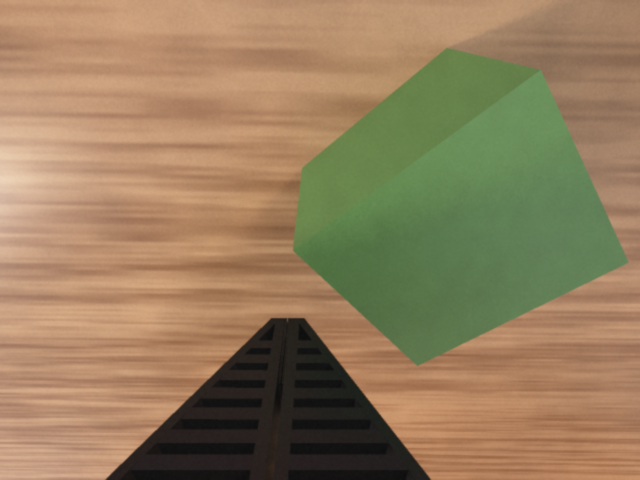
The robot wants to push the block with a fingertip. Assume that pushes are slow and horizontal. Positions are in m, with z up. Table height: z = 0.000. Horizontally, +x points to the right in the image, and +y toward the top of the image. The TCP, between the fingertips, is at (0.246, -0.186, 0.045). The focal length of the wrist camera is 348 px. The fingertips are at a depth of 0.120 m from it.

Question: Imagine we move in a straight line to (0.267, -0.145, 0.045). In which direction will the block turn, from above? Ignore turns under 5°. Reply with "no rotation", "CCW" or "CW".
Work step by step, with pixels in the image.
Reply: The push goes from (288, 333) to (354, 232).
In the image, it goes mostly up.
The center of mass is at (432, 205). Projected to the push's height, it's at (448, 232).
The push's line passes left of the center of mass.
Pushing up, left of the center of mass, turns it clockwise.
Answer: CW

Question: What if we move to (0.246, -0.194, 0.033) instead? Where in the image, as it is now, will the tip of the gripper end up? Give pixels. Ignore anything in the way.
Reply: (292, 325)

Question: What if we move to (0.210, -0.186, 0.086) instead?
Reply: (127, 462)

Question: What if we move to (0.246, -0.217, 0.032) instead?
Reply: (294, 360)
